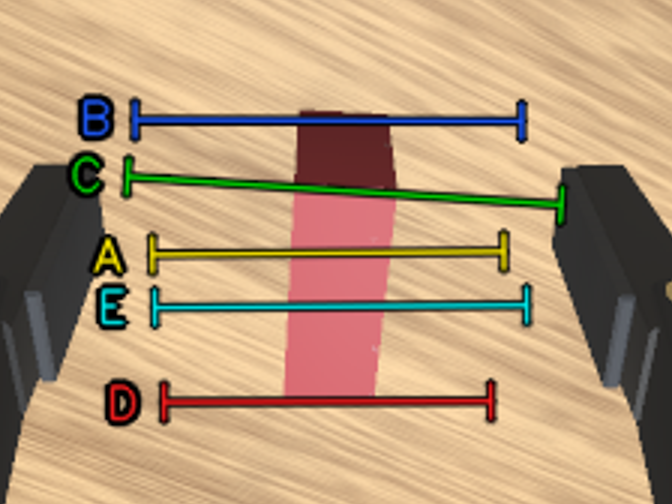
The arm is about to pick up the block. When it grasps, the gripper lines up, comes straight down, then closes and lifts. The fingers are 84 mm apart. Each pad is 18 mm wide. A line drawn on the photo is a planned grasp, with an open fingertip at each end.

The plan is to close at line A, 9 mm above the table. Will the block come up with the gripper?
Yes.
